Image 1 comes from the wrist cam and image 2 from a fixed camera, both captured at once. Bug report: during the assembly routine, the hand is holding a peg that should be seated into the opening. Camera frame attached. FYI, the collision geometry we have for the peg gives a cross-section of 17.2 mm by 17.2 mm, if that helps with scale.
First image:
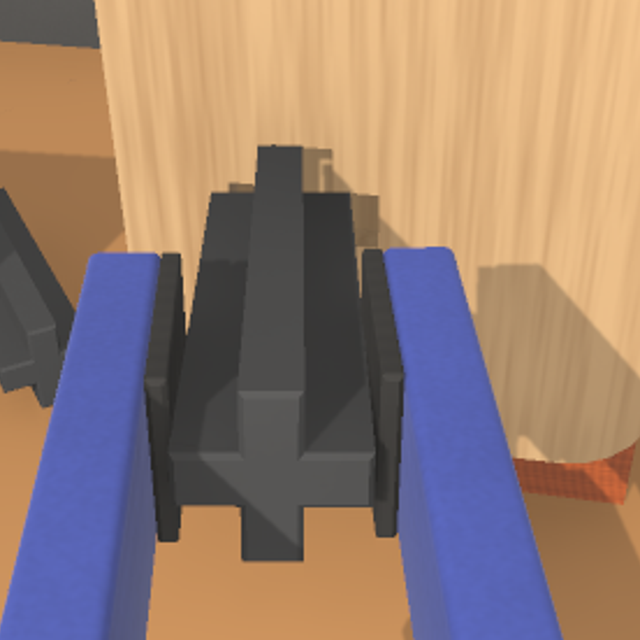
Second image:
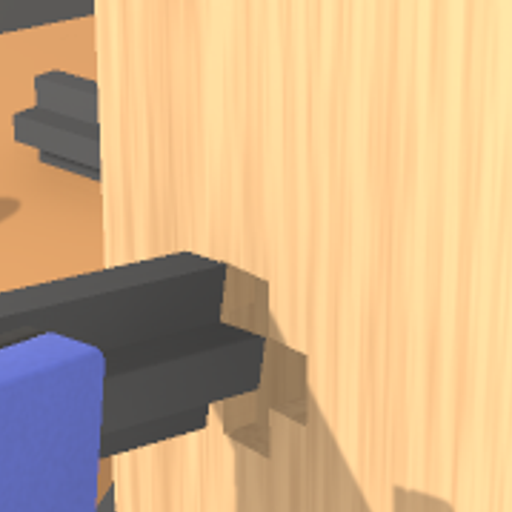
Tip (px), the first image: (280, 211)
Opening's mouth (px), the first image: (303, 215)
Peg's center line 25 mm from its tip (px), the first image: (277, 298)
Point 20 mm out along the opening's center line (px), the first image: (268, 306)
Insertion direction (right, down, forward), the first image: [0.20, -0.65, 0.73]
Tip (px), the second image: (199, 339)
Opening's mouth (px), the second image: (245, 360)
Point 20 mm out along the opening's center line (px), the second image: (83, 417)
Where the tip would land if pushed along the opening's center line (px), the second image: (233, 327)
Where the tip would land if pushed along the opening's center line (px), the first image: (288, 193)
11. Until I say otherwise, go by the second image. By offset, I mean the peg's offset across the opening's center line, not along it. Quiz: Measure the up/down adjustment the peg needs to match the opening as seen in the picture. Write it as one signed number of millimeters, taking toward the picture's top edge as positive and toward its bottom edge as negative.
-3.6 mm
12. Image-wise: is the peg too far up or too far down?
Too far up
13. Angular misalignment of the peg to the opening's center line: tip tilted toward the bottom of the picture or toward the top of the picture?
Down
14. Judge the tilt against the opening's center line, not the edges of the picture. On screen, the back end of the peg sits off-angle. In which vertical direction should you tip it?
Down
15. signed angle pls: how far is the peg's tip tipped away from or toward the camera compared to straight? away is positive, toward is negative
+15°
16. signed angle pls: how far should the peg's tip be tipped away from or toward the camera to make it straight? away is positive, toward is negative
-15°
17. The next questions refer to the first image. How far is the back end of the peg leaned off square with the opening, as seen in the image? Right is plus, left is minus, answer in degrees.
8°
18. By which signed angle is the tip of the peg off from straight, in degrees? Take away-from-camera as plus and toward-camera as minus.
+14°
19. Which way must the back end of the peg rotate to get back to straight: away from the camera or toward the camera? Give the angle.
Away from the camera, 14°
